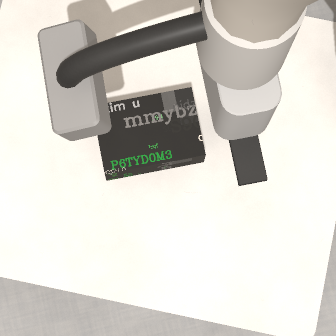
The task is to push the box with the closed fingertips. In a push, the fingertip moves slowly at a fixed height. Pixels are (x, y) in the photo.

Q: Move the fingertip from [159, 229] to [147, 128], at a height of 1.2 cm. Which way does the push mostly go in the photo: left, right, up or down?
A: up

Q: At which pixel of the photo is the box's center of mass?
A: [148, 134]

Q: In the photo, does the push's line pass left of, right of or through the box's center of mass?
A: Through it

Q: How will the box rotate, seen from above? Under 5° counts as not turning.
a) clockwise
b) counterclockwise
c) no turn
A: c
